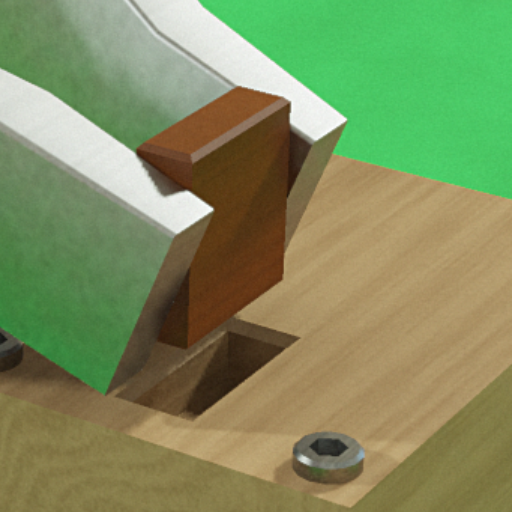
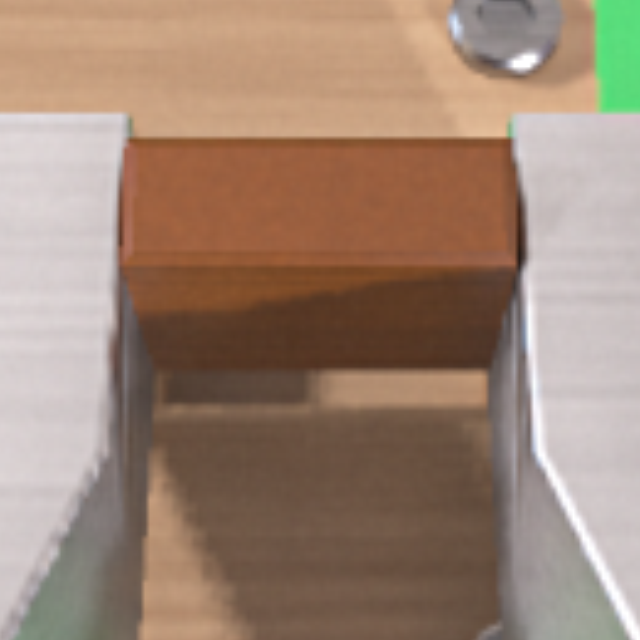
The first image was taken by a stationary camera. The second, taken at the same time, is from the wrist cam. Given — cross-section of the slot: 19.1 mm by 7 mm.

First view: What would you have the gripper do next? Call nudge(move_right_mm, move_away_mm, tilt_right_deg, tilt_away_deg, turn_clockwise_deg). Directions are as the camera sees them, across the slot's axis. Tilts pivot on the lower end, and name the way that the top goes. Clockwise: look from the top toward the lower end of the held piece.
nudge(0.1, -0.3, 0, 0, 0)
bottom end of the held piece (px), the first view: [209, 310]
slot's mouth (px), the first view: [209, 366]
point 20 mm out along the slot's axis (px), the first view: [214, 184]
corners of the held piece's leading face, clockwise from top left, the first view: [141, 336], [232, 272], [275, 285], [185, 350]
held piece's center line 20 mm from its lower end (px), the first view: [215, 123]
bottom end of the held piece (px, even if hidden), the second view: [322, 319]
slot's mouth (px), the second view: [325, 343]
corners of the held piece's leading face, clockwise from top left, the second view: [167, 275], [476, 274], [478, 364], [165, 364]
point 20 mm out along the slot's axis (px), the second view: [326, 236]
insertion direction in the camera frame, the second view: [0.00, 0.26, 0.96]
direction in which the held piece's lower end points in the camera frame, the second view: [0.01, 0.27, 0.96]
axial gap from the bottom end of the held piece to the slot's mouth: 6.2 mm
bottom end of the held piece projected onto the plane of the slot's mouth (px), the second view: [321, 348]
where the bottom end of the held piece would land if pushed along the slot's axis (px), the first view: [208, 364]

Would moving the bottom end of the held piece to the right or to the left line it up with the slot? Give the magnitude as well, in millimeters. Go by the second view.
right, 0.2 mm
